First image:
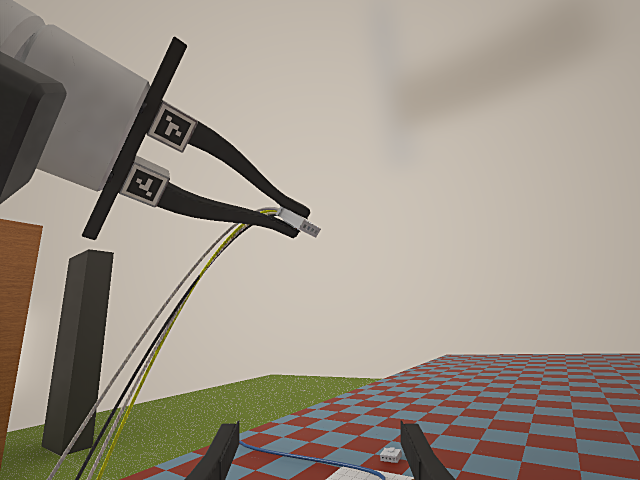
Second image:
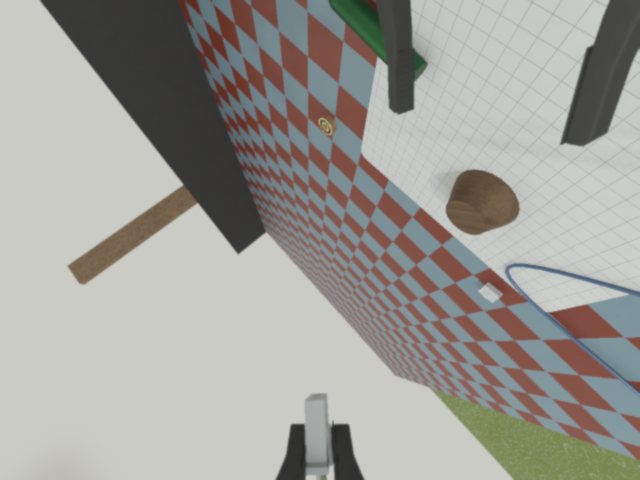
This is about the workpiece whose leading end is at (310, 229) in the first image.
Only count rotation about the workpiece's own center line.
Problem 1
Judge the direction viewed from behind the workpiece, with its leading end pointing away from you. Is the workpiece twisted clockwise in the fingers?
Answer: no
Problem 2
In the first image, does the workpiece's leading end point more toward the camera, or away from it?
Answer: toward
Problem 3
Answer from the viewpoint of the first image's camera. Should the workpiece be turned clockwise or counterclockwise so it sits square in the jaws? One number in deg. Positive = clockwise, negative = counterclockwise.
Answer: -4.5
